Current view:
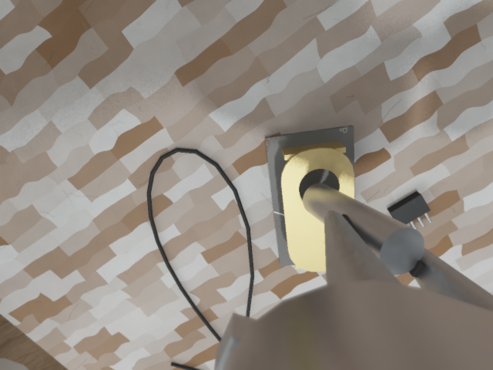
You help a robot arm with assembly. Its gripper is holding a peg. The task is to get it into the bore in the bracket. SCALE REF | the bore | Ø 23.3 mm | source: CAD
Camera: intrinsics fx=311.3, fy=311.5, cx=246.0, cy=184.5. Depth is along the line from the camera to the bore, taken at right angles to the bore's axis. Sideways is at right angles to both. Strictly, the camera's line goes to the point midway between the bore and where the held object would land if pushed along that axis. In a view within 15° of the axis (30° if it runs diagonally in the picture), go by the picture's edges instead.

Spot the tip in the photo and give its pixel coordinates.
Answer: (317, 198)

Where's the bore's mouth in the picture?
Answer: (319, 188)

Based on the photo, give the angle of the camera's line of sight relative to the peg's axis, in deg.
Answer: 31

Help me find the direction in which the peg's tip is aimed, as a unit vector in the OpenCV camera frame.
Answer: [-0.23, -0.23, 0.95]

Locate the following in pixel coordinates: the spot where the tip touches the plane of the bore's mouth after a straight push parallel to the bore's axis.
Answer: (316, 196)

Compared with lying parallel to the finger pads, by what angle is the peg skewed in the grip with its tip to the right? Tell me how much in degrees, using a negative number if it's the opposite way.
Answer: -10

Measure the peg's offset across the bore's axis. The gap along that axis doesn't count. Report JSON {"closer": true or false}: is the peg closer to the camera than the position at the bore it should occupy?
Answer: {"closer": false}

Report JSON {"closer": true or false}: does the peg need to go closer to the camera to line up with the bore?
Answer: {"closer": true}
